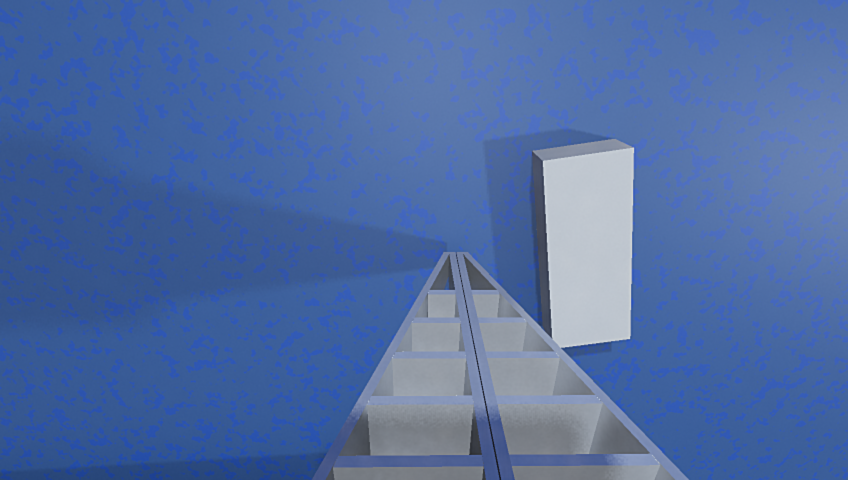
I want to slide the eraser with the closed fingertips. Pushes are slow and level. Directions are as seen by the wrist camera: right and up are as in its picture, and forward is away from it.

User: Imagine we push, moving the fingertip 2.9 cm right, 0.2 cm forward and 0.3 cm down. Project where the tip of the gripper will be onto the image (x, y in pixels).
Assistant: (568, 276)

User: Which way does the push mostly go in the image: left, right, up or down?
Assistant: right

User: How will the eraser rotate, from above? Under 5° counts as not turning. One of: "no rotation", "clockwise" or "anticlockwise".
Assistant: anticlockwise

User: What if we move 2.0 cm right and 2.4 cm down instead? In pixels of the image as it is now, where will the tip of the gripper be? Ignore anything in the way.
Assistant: (532, 355)

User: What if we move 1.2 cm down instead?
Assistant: (455, 311)
